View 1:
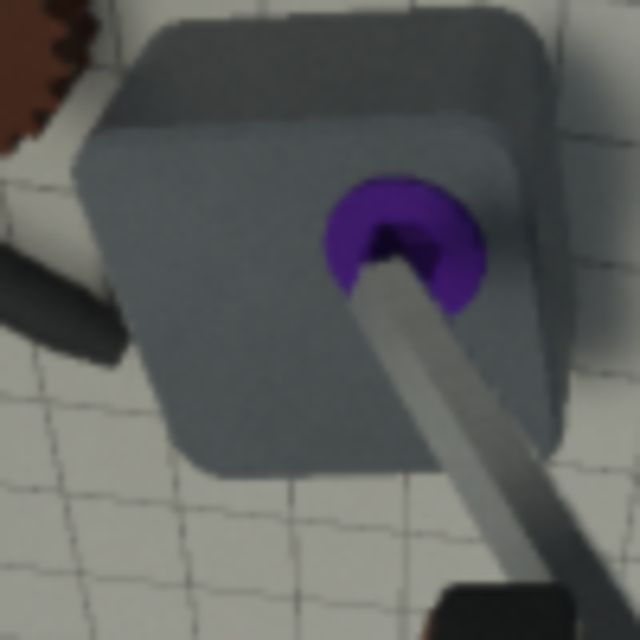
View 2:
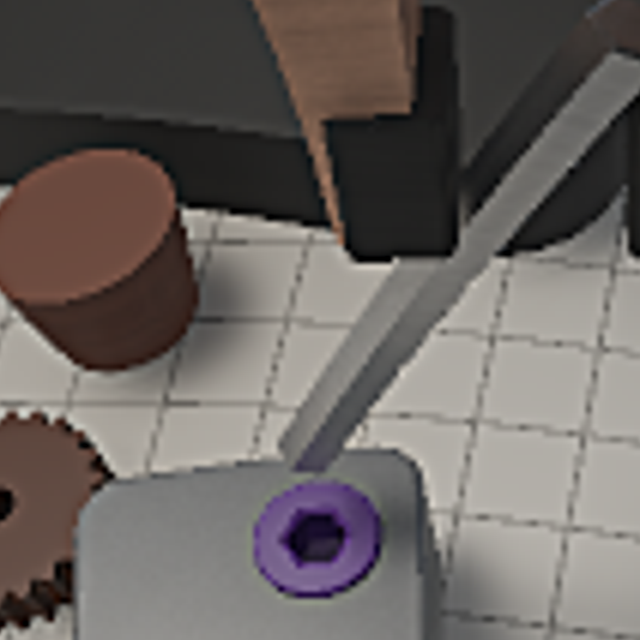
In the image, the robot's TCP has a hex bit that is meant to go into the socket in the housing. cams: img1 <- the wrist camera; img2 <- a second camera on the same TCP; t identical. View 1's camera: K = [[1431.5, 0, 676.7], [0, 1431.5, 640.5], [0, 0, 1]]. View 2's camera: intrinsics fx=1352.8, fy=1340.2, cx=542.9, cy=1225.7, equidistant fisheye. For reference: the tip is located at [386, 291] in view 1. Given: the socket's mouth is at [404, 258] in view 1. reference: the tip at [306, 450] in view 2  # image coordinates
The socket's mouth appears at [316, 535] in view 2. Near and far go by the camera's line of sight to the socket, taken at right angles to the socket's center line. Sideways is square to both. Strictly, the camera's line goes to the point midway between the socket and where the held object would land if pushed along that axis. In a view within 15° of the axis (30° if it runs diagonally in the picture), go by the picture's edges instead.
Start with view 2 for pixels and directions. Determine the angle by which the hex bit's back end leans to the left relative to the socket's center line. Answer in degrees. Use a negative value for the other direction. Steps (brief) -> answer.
Tip at [306, 450]
50 mm back along its center line: [488, 204]
If it were straight, that would be at [203, 189]
The difference has a component of 260.3 px to the right
At about 12.63 px/mm, that's 260.3 / 12.63 = 20.6 mm
Its back end leans asin(20.6 / 50) = 24° that way, so its tip points to the left
Final answer: -24
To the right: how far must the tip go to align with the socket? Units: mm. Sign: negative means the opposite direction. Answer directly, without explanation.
-2.8
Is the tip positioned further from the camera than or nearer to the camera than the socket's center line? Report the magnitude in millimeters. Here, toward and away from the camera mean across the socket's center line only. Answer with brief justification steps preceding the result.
View 2: tip at [306, 450], socket at [316, 535]
View 1: tip at [386, 291], socket at [404, 258]
Let g be the gap along the axis, d the offset away from view 2's camera, and s the offset to the right in view 2
s ≈ 2.8 mm
In view 2 it looks 9.8 mm out along the axis: 0.43 g + 0.9 d - 0.02 s = 9.8
In view 1 it looks 3.3 mm out along the axis: 0.54 g - 0.62 d - 0.57 s = 3.3
Solving: g = 14.0 mm, d = 4.3 mm
Final answer: 4.3 mm further
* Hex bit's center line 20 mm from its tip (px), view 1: [461, 413]
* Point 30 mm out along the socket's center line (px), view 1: [352, 448]
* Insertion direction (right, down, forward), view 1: [0.01, -0.72, 0.70]
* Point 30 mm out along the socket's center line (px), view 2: [266, 423]
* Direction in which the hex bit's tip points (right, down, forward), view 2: [-0.43, -0.09, 0.90]
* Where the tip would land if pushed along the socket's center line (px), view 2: [326, 500]
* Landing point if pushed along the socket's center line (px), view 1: [408, 212]
